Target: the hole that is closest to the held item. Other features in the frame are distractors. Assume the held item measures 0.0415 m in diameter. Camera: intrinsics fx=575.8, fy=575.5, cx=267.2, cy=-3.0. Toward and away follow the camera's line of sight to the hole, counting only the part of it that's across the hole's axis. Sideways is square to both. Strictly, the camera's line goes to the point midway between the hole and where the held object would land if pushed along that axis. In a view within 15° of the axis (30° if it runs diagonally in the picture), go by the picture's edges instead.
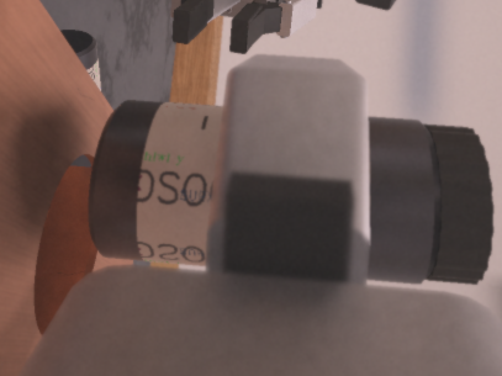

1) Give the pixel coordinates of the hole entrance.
(73, 241)
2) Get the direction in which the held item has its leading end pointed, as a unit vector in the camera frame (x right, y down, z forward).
[-1.00, -0.06, 0.06]
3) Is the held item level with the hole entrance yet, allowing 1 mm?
no
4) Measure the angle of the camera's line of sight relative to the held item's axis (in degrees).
73 degrees
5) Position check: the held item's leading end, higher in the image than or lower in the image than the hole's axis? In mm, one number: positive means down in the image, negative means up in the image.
-18
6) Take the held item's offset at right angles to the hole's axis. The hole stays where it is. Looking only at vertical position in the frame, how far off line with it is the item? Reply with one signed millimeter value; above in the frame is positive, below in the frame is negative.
+18 mm
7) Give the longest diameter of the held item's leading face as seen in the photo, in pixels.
144 px
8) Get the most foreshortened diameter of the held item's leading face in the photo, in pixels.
40 px
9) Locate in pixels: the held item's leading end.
(113, 175)
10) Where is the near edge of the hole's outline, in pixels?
(39, 244)
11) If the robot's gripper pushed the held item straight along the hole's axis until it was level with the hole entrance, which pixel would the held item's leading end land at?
(86, 173)
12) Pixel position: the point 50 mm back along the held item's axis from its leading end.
(294, 189)
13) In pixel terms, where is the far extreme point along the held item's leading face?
(130, 179)
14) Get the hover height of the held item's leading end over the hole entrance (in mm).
8 mm
